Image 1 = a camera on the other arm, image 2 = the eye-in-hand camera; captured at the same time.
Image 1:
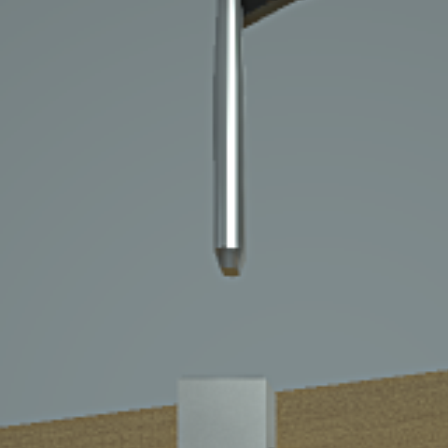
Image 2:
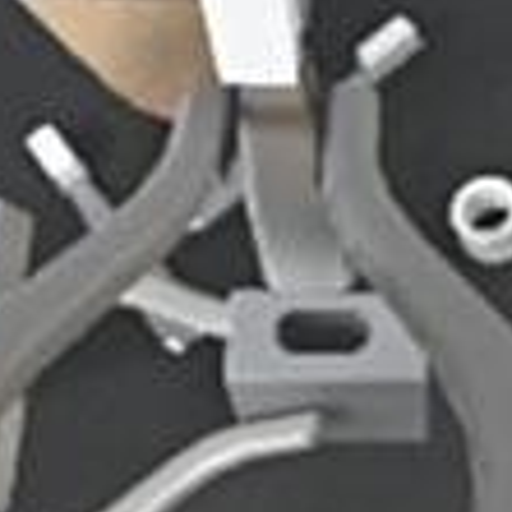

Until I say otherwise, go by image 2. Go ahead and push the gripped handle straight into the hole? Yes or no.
Yes. It's lined up and straight, so guide it straight in.
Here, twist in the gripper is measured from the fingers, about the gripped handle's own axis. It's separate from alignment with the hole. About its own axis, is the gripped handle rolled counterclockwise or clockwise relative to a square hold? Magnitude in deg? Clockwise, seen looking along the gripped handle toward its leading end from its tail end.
0°
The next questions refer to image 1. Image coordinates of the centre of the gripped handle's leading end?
(230, 272)
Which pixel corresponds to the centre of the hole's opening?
(229, 382)
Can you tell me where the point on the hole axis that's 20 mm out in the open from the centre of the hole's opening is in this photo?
(228, 299)
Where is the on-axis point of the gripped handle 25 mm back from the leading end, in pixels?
(230, 167)
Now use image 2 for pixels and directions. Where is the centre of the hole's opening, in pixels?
(322, 331)
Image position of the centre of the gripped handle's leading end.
(312, 283)
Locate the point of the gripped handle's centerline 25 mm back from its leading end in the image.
(302, 226)
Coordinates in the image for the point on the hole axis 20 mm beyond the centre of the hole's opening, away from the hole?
(316, 294)
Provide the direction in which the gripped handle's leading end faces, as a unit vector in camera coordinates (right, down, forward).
[-0.02, 0.49, 0.87]
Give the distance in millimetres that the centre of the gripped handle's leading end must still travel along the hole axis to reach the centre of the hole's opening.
26.4 mm
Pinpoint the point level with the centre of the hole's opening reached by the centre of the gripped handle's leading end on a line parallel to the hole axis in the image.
(321, 333)
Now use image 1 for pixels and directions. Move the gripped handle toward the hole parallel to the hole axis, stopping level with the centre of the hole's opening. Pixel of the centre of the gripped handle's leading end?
(230, 382)
